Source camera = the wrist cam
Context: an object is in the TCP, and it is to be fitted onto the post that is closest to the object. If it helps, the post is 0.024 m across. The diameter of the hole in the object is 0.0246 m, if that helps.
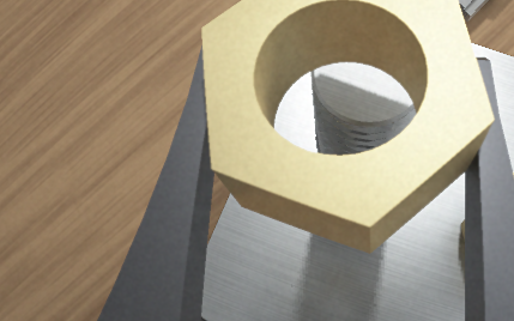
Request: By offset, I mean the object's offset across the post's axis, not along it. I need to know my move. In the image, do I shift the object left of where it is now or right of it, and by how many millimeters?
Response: Right of it, 3.5 mm

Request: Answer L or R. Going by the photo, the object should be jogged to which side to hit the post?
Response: R

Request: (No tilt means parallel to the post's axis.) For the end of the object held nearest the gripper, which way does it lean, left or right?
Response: left

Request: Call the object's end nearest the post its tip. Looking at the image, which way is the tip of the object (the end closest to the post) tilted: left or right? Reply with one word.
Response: right

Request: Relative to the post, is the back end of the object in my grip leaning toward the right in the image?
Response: No

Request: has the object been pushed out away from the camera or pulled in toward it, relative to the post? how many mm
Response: pulled in toward the camera, 16.6 mm

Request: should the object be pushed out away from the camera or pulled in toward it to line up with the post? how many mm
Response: pushed out away from the camera, 16.6 mm
